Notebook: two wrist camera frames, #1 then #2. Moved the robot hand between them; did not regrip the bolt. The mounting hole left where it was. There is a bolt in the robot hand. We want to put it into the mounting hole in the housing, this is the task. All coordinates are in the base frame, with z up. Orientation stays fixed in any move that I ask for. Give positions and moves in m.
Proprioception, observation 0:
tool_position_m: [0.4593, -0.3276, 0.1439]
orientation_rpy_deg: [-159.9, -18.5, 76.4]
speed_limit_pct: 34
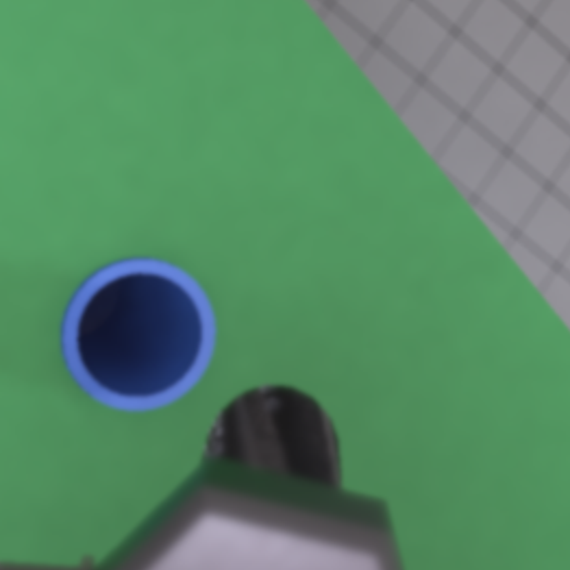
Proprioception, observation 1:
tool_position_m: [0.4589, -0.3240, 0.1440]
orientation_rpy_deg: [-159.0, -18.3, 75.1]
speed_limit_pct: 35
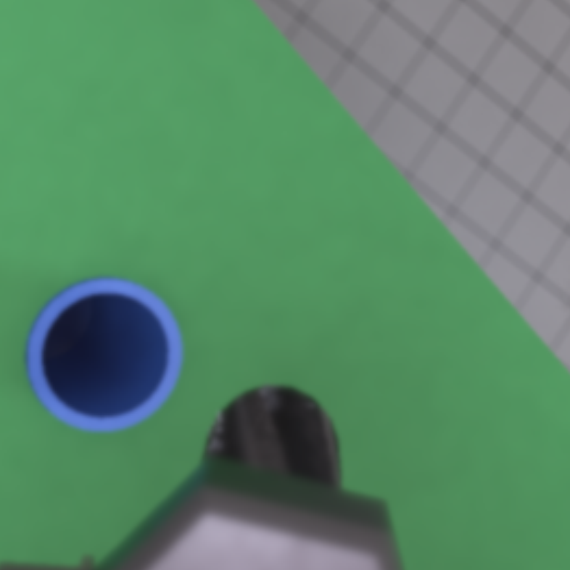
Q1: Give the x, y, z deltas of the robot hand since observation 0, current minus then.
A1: [-0.0004, 0.0036, 0.0001]
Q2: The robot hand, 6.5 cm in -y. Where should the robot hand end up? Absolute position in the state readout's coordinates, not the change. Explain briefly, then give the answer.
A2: Now at [0.4589, -0.3240, 0.1440]
Move by [0.0000, -0.0650, 0.0000]
x: 0.4589 + 0.0000 = 0.4589
y: -0.3240 - 0.0650 = -0.3890
z: 0.1440 + 0.0000 = 0.1440
So: [0.4589, -0.3890, 0.1440]
